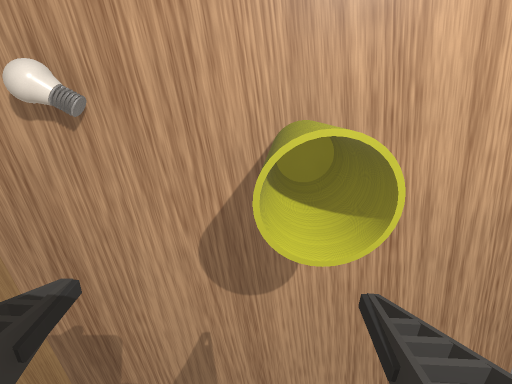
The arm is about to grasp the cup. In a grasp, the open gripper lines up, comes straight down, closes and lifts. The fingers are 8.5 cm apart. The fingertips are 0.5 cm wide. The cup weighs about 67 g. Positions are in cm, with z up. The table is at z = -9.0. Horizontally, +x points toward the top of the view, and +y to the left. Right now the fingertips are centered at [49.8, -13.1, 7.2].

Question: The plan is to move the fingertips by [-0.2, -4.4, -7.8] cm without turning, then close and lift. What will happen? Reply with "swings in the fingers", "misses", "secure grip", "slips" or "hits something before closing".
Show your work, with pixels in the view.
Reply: Open fingertips: [242, 193] and [397, 201]
Their height above the table: 8.4 cm
Way in: clear.
The fingers overlap it by 1.3 cm from their tips.
Width at the pads: 7.5 cm
Once gripped, the pads press on it head-on.
Weight: about 67 g
Center of mass: [312, 172], 0.3 cm horizontally from the middle of where it's gripped
The pads can hold that.
Answer: secure grip

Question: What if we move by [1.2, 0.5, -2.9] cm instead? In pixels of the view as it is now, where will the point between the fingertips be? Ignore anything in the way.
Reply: [216, 214]

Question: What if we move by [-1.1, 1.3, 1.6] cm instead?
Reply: [164, 363]

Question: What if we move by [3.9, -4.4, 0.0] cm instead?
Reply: [385, 174]

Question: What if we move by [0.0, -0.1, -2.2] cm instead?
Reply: [229, 252]

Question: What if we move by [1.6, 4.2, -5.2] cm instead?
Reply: [140, 182]

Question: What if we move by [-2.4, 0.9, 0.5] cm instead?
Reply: [193, 363]

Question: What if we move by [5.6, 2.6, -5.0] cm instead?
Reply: [164, 89]
